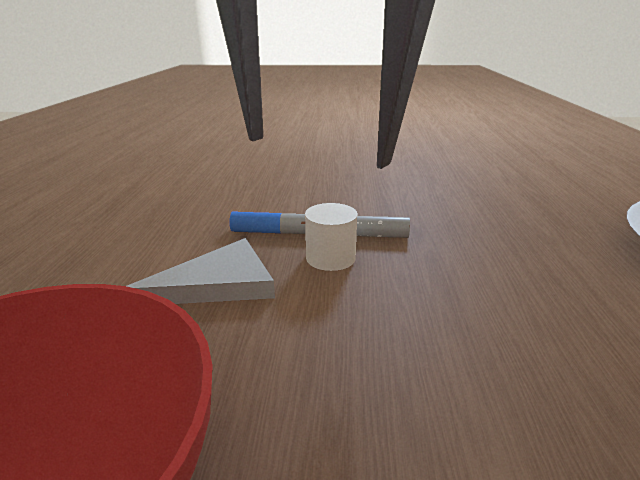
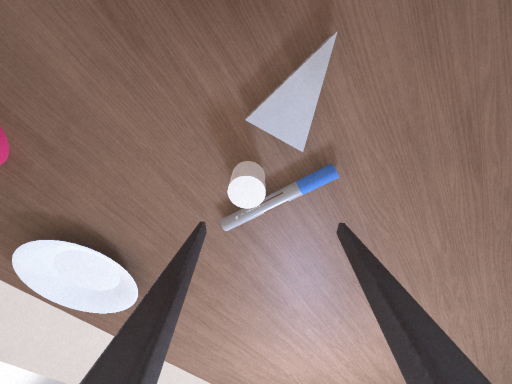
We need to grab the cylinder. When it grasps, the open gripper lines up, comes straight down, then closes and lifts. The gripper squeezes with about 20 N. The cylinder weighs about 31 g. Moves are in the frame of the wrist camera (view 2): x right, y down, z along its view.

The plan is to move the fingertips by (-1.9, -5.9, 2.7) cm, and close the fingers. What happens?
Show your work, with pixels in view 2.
Open fingertips: (192, 158) and (305, 159)
Their height above the table: 1.9 cm
Way in: clear.
Between the pads: nothing. They close 0.3 cm to the side of it.
Answer: The fingers miss it, and close on air.
